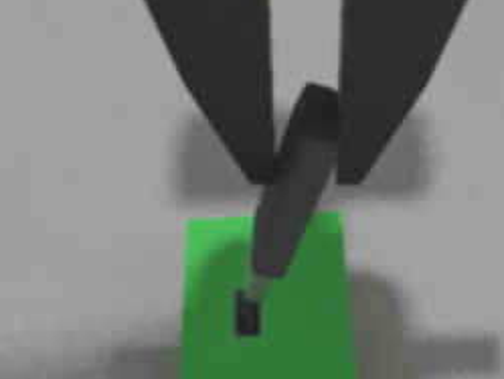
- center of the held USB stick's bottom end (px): (254, 281)
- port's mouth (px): (247, 312)
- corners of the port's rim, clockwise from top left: (236, 291), (257, 290), (258, 334), (236, 335)
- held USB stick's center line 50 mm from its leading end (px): (322, 112)
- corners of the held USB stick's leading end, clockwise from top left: (245, 259), (264, 263), (263, 303), (244, 299)
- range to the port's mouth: 20.1 cm
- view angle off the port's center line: 34°
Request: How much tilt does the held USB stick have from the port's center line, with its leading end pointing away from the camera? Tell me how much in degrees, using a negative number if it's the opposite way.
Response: -2
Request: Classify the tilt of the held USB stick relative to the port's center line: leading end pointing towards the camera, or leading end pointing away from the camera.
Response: towards
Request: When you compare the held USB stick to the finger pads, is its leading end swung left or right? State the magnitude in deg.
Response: left, 17°
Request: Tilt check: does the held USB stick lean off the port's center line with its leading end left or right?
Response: left
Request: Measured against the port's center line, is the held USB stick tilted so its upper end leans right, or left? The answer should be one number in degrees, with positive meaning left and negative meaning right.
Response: -20
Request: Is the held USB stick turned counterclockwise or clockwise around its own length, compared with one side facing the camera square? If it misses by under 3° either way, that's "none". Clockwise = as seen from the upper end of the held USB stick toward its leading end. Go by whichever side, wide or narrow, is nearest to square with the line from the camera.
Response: counterclockwise
